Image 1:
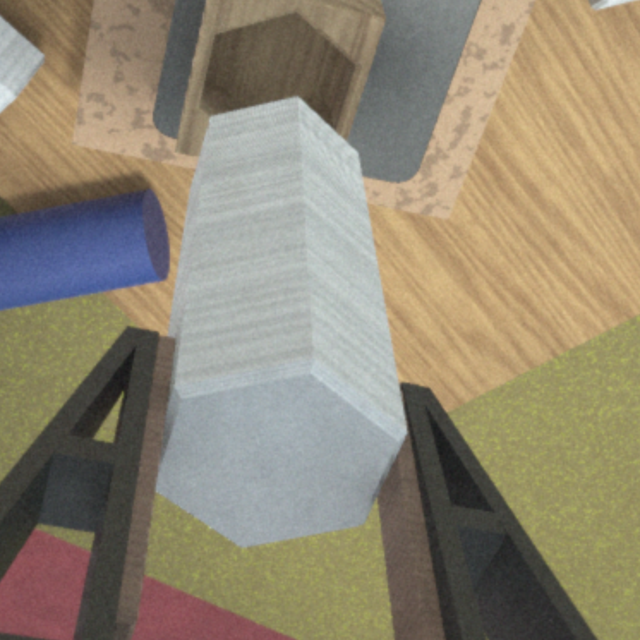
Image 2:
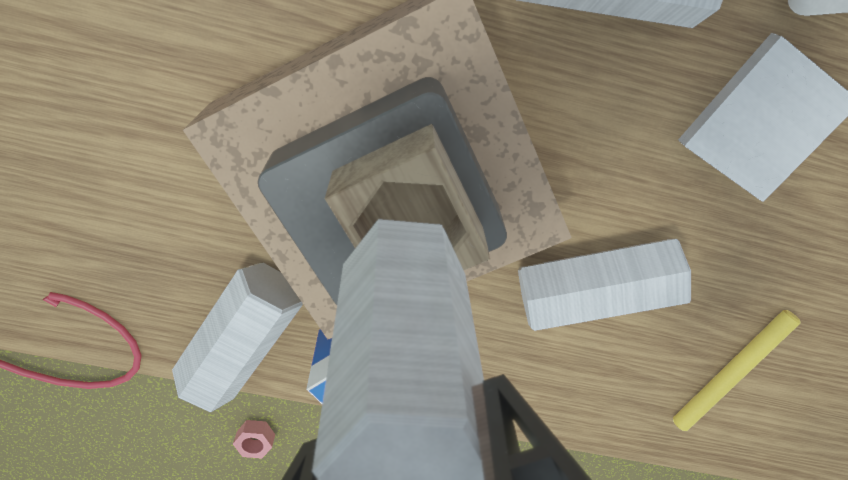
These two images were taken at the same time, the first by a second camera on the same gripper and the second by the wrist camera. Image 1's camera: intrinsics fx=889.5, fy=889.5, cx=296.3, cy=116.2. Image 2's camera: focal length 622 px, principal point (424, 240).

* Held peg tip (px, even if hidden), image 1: (273, 168)
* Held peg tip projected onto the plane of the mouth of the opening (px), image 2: (404, 221)

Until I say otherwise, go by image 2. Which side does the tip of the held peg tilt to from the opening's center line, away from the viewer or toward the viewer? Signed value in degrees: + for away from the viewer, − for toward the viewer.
-1
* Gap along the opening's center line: 24.5 mm

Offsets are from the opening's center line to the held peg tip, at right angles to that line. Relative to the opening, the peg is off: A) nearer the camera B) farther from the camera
A

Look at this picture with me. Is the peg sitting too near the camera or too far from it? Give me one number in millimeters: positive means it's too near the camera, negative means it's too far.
+2.7 mm
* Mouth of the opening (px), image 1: (276, 88)

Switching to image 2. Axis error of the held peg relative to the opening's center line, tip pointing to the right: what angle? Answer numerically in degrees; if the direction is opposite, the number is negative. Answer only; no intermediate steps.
-1
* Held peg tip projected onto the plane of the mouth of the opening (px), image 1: (273, 102)
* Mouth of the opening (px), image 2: (410, 230)
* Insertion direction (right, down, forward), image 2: [-0.02, -0.47, 0.88]
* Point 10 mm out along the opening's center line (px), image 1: (276, 113)

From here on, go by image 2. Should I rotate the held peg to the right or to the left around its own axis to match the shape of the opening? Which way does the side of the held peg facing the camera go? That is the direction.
Left

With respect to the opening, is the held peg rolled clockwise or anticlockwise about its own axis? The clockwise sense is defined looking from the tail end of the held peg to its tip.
Clockwise
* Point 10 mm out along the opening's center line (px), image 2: (410, 247)
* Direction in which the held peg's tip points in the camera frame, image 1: [-0.03, -0.45, 0.89]

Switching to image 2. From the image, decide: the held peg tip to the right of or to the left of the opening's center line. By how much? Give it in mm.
Left, 1.4 mm

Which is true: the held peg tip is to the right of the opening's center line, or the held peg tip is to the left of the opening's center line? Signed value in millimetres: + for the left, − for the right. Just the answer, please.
1.4
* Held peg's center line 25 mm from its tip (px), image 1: (273, 255)
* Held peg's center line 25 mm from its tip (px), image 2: (405, 330)
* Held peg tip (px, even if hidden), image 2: (404, 266)

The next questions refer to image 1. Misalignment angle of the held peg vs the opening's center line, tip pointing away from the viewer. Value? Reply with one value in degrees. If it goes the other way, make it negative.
1

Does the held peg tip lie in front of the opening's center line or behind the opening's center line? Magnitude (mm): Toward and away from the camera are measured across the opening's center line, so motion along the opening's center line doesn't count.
Behind, 3.0 mm

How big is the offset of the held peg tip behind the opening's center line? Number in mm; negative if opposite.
3.0
